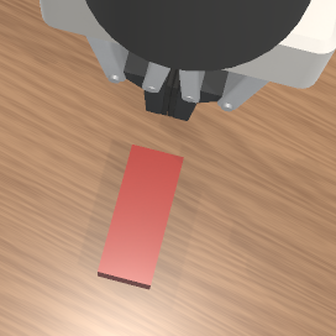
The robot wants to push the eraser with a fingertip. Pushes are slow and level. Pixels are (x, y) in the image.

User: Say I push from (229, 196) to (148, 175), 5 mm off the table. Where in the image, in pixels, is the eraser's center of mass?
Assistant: (140, 216)

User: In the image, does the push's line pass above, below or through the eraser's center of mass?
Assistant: Above it

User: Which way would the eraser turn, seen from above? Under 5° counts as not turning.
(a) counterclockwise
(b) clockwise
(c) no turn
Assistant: a
